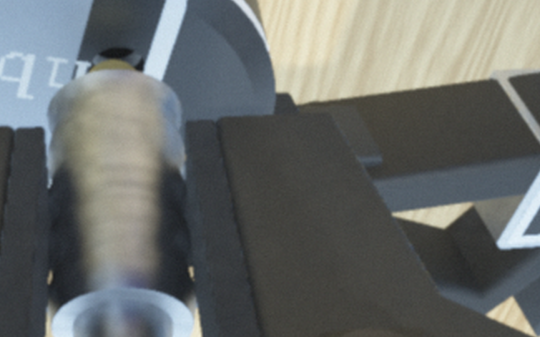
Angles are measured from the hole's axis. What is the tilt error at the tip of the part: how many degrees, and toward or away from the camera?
6° toward the camera

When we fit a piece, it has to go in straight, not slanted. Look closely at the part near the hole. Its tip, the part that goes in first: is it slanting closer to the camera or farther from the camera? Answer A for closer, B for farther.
A

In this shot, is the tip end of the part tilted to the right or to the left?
It's tilted to the right.

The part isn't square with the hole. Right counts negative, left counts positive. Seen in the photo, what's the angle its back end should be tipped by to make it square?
-2°

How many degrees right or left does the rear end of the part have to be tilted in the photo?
2° right.

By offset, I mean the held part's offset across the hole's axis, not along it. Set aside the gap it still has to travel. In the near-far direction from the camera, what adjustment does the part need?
Move it farther from the camera.

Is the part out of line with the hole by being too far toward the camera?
Yes

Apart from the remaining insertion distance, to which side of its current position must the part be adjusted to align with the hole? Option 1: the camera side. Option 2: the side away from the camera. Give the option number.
2
